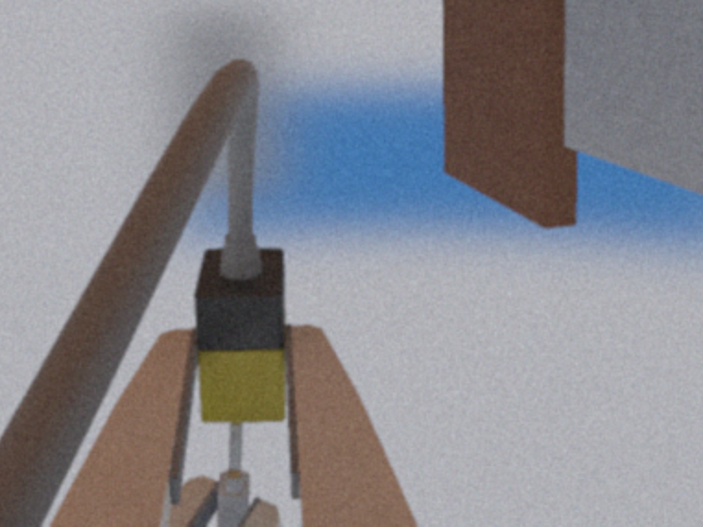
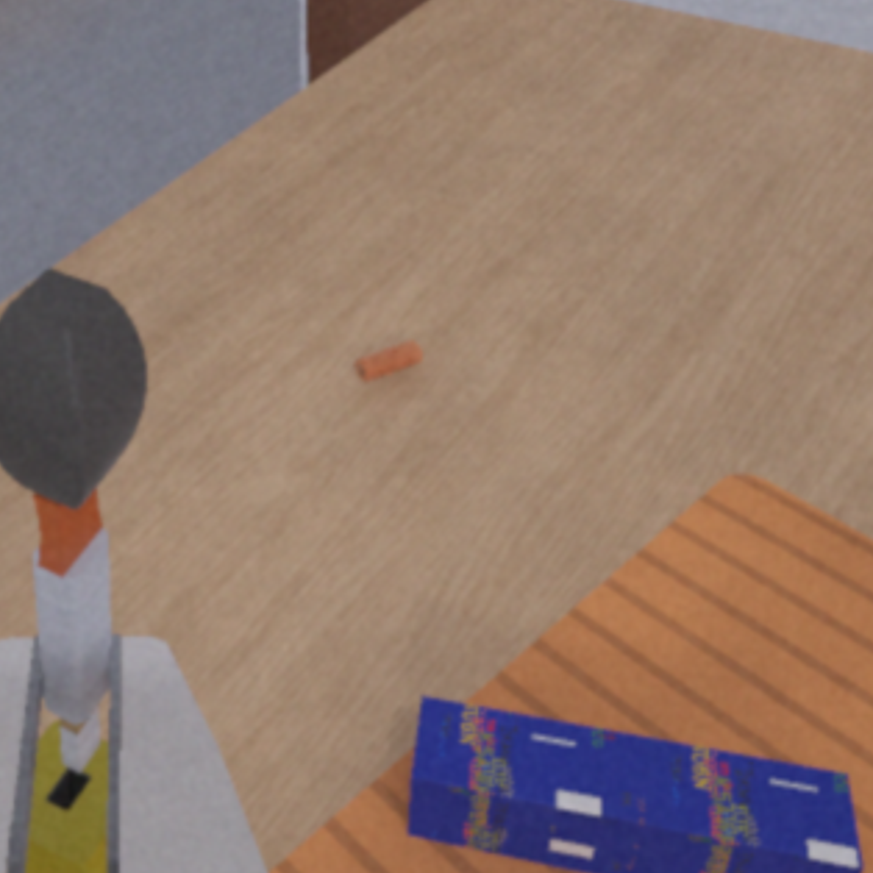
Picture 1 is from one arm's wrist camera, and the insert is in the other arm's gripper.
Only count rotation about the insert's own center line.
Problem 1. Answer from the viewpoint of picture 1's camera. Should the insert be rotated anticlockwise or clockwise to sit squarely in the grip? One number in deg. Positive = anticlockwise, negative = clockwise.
-31
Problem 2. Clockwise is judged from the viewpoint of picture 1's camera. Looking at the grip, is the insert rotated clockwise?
no
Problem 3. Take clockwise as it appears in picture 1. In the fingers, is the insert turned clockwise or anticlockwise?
anticlockwise
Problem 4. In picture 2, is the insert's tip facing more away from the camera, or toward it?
away
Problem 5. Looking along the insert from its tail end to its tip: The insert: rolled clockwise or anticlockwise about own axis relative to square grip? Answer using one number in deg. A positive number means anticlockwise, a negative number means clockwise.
-31
